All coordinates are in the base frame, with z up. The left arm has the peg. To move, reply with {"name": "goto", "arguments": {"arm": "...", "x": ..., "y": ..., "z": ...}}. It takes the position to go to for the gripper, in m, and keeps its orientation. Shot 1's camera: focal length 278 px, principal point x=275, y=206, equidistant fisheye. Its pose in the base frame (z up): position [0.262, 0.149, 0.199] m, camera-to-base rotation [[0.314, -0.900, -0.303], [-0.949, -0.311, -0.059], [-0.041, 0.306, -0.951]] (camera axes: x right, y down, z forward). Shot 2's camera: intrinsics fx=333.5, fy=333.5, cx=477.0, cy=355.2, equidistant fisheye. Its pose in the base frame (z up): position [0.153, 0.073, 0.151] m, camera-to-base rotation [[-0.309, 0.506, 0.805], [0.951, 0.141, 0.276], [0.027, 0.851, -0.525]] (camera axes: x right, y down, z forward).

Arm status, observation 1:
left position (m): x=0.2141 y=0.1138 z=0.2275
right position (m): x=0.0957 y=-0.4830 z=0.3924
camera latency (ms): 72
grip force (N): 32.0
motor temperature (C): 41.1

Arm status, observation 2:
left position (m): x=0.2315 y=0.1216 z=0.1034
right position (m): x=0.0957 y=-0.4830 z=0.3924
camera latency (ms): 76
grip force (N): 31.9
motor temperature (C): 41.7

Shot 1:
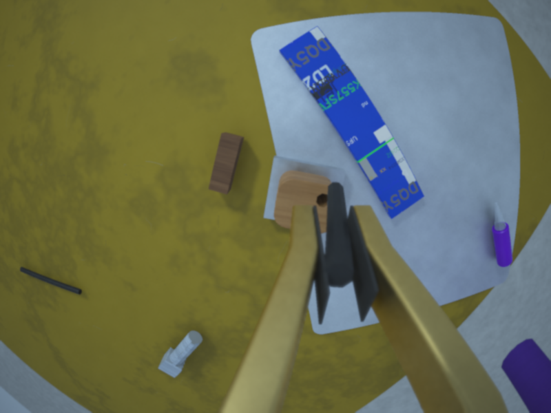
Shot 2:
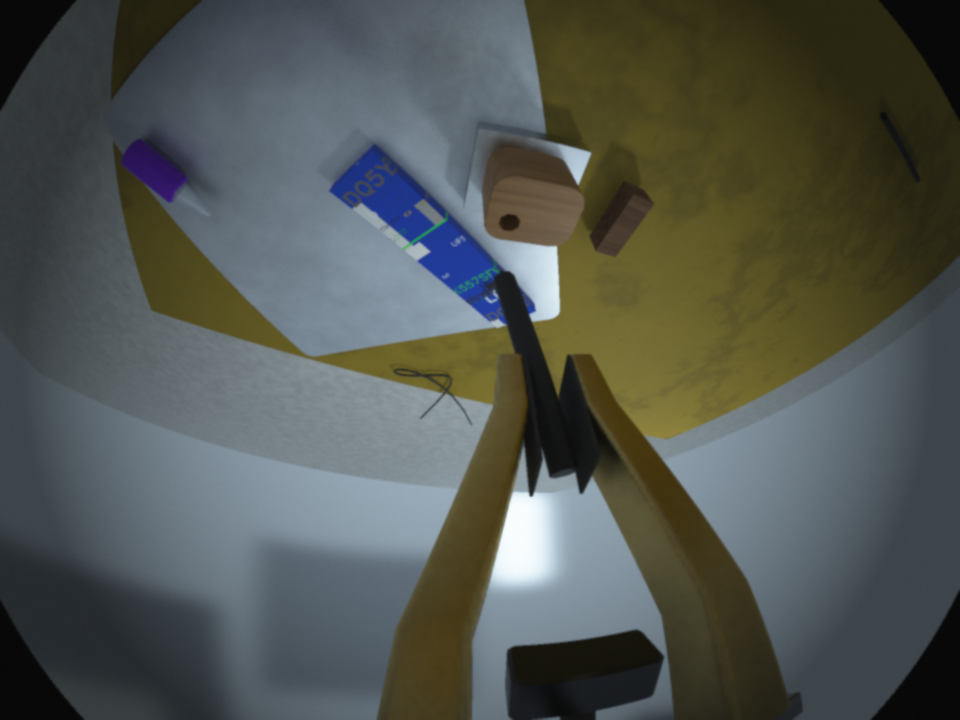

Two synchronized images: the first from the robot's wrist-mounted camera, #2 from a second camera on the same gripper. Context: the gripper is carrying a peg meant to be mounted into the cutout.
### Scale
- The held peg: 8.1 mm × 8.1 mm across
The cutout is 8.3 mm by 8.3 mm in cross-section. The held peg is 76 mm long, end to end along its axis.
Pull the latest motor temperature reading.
41.7 C
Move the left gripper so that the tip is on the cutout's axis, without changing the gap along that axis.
{"name": "goto", "arguments": {"arm": "left", "x": 0.2190, "y": 0.1208, "z": 0.1034}}
